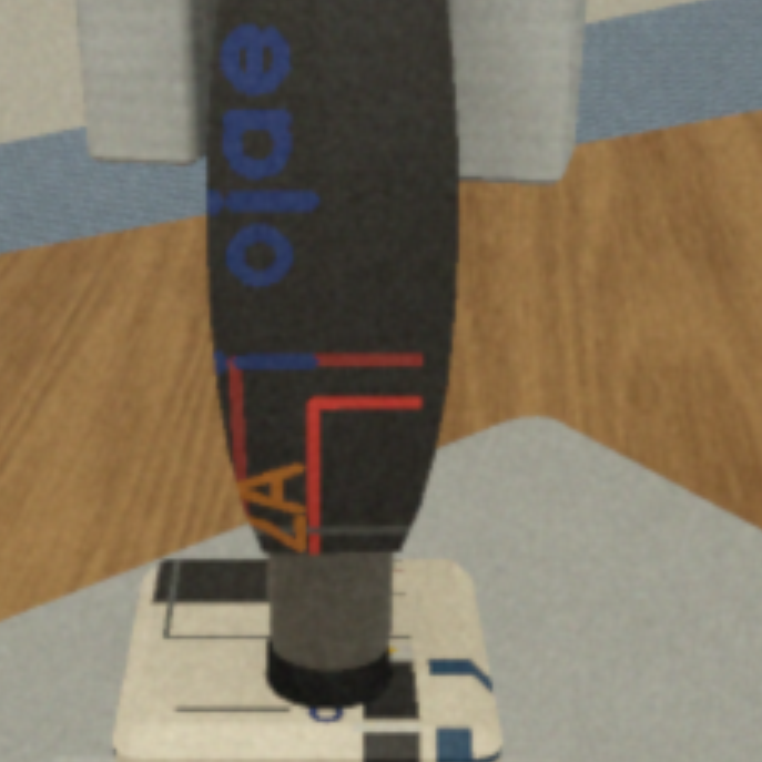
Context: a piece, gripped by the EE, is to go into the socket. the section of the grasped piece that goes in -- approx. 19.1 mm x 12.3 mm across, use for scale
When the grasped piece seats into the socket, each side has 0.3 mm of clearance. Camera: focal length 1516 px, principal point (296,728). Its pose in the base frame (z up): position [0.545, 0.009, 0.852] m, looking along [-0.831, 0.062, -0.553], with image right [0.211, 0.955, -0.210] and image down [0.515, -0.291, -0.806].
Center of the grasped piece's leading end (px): (330,624)
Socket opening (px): (328,658)
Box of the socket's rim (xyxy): [265, 611, 392, 709]
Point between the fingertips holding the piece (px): (330,156)
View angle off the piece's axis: 60°
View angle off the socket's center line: 59°
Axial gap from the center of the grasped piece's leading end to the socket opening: 2.8 mm
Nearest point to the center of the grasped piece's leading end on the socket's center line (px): (328,634)
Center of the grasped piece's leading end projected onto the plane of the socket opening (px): (330,647)
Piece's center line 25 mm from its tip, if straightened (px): (332,393)
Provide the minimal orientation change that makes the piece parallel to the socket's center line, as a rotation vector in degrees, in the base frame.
[-1, 0, 0]
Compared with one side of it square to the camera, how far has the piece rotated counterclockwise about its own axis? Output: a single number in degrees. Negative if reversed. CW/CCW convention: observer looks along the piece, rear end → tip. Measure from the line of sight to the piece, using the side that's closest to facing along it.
0
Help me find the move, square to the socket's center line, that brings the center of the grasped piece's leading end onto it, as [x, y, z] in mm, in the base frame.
[2.1, -0.7, 0.1]
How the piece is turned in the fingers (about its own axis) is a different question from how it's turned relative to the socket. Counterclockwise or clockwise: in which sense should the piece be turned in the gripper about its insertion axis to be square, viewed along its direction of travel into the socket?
Clockwise
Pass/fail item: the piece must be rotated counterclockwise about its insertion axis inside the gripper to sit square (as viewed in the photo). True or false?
False
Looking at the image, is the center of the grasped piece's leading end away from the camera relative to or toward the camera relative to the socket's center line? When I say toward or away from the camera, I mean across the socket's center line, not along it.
Away
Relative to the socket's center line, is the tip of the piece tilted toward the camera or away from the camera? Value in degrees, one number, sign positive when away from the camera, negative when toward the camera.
0
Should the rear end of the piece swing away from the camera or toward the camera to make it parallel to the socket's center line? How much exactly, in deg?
0°
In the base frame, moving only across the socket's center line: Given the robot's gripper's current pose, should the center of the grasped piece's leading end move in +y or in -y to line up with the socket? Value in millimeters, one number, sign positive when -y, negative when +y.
+0.7
